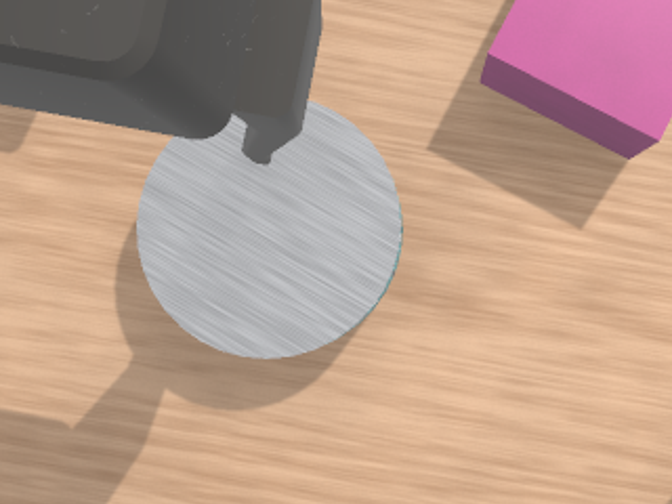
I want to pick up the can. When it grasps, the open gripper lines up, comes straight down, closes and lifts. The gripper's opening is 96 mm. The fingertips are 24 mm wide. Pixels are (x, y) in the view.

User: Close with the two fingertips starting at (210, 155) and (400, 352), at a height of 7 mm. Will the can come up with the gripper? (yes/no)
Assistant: no
